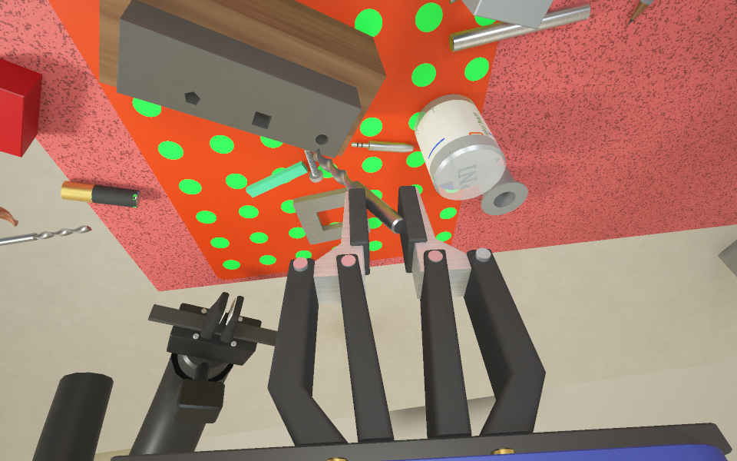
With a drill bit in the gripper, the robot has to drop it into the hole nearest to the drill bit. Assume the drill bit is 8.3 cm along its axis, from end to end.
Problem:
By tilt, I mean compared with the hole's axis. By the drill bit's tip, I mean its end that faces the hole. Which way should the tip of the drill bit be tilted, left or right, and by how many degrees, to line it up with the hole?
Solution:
Right, 20 degrees
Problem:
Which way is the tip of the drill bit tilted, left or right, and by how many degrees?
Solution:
Left, 20 degrees
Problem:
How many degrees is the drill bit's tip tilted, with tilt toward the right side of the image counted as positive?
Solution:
-20°
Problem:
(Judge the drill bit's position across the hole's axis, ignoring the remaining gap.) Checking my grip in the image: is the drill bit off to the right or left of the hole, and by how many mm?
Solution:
Left, 4 mm
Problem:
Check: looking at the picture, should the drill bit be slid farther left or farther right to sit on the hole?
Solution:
Farther right
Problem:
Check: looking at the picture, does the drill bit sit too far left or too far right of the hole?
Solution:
Too far left
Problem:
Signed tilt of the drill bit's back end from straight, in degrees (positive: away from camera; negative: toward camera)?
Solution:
-18°
